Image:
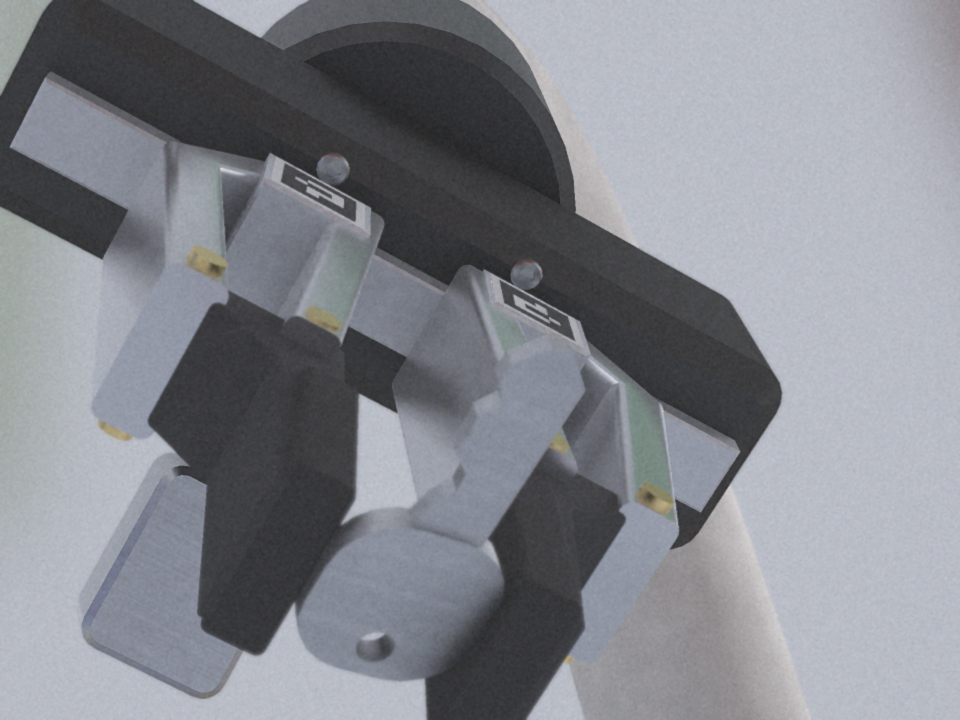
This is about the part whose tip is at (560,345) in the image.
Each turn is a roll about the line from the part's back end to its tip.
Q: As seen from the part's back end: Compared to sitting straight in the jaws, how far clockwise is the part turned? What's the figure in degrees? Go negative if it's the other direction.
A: 15.6
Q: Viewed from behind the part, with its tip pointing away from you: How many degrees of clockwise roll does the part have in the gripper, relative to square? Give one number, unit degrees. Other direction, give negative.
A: 15.6
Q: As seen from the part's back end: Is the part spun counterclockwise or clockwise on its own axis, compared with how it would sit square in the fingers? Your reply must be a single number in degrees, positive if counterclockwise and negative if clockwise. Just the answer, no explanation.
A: -15.6
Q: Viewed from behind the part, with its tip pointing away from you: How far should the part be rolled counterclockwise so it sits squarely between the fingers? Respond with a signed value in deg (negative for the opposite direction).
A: 15.6
